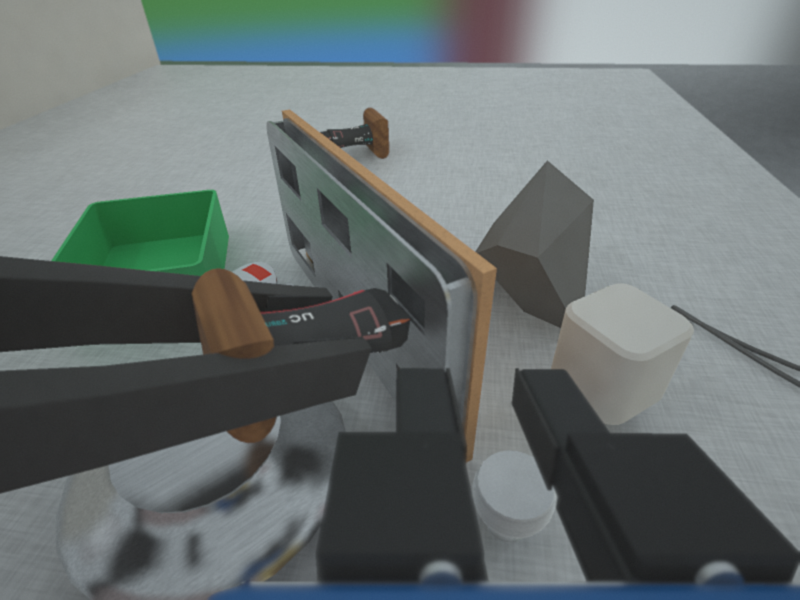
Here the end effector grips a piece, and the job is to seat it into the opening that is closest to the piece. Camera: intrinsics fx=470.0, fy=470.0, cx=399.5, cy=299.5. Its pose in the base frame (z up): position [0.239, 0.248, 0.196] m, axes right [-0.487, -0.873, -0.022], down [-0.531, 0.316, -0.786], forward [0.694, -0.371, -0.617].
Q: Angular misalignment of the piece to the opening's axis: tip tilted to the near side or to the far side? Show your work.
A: If it were straight, the piece would be seen about 69° from end-on
It's seen about 64° from end-on
Its tail end leans 69 - 64 = 5° to the near side, so its tip points to the far side
Final answer: far side
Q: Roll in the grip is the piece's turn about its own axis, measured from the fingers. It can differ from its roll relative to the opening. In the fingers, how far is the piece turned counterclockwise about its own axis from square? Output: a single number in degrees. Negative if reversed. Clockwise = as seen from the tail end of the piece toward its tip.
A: -1
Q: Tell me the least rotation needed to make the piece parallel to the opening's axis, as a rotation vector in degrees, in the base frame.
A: [-8, 0, 0]
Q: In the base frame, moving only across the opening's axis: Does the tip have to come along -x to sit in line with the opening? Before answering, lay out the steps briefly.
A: Move toward the bottom of the picture ≈ -4.8 mm, along [-0.68, 0.00, -0.74]
Move to the far side ≈ -6.1 mm, along [0.74, 0.00, -0.68]
x: -4.8 × -0.68 + -6.1 × 0.74 = -1.2 mm
Final answer: yes
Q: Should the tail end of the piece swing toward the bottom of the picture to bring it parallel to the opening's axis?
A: yes
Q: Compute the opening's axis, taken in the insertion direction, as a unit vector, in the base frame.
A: [0.00, -1.00, 0.00]
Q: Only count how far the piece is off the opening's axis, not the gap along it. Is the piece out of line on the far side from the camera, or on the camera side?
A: On the far side from the camera, 6.1 mm.
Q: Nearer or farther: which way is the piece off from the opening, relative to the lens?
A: Farther
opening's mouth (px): [404, 298]
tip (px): [396, 314]
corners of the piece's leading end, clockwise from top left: [385, 290], [410, 319], [407, 339], [383, 310]
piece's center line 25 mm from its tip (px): [338, 328]
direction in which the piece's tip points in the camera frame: [0.87, -0.20, 0.45]
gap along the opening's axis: 3.4 mm
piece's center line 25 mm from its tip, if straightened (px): [339, 335]
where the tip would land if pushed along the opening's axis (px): [403, 311]
